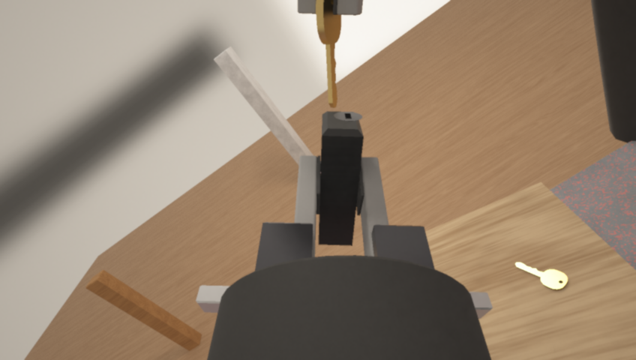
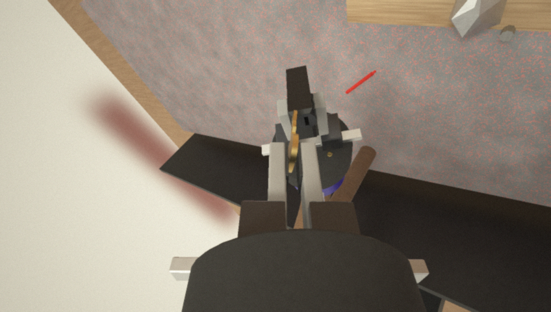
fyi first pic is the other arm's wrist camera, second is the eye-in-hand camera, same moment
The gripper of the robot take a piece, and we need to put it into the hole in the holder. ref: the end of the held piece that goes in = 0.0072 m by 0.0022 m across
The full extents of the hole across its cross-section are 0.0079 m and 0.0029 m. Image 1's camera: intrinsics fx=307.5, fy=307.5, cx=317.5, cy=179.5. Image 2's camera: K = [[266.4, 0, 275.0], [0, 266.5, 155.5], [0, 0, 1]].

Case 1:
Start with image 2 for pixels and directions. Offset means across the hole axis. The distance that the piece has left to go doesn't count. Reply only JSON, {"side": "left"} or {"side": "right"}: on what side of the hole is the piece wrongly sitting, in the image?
{"side": "left"}

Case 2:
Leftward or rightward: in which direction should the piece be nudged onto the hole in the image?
Rightward

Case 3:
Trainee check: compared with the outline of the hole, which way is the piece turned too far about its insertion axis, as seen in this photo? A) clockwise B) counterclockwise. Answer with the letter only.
A

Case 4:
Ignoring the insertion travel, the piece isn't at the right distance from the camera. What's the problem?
It's too close to the camera.

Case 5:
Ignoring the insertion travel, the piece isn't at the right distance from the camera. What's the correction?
Move it farther from the camera.

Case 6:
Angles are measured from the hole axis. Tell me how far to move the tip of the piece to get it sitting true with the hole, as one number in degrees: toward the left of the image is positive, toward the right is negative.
5°
